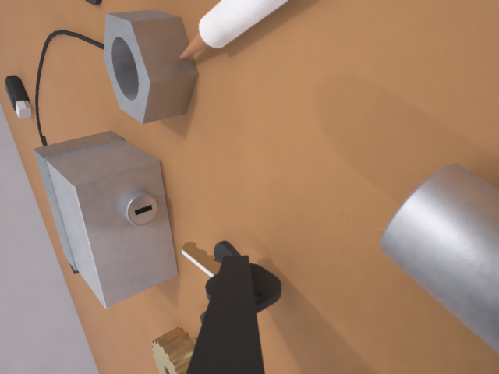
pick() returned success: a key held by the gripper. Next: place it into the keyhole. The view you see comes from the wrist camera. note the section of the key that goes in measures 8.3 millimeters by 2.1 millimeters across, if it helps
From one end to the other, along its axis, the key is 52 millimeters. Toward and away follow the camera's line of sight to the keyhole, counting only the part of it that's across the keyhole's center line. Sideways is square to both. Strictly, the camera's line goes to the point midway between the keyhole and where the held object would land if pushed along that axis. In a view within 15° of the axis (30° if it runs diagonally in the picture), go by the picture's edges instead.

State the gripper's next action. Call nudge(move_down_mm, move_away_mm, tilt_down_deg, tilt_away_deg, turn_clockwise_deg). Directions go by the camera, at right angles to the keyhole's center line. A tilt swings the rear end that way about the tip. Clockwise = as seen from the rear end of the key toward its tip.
nudge(-0.3, 0.2, 0, 0, 0)
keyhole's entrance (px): [143, 210]
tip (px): [187, 244]
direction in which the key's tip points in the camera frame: [-0.61, -0.29, 0.73]
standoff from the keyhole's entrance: 44.0 mm
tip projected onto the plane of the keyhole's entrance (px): [142, 210]
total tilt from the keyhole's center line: 0.1°
